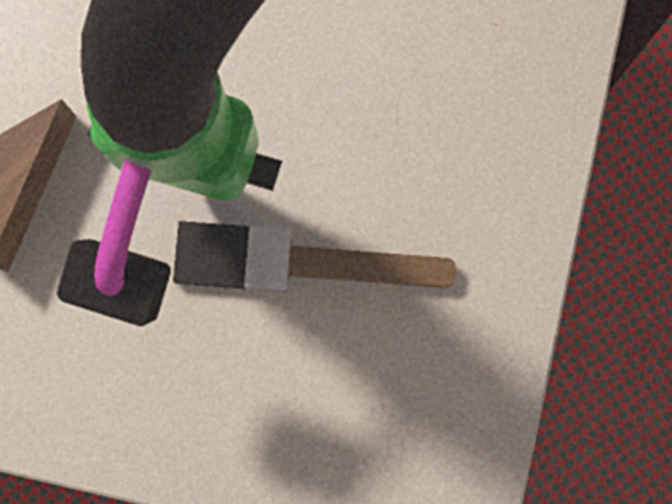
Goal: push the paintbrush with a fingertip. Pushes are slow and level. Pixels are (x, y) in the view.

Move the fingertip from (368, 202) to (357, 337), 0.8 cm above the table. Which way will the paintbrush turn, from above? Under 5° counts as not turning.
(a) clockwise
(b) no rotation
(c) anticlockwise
a
